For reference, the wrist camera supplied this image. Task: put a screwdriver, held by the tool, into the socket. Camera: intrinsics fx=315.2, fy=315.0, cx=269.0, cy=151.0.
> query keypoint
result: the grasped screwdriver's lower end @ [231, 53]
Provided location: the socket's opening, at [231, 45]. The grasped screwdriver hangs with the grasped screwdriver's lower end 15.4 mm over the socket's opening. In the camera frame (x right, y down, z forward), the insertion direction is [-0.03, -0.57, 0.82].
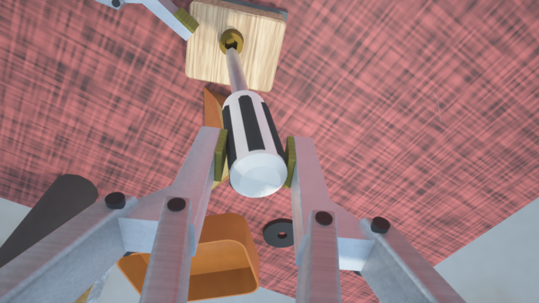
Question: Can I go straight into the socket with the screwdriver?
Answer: No. Swing the screwdriver's tail end 8° left, pivoting on its tip. Roll it 5° clockwise, as seen from its tail end. Shift the screwdriver 2 mm left and 1 mm to the near side. Then push it straight in.
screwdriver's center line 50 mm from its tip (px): [239, 86]
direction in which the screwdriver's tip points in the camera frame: [-0.17, -0.59, 0.79]
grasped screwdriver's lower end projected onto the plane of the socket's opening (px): [233, 46]
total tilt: 8°
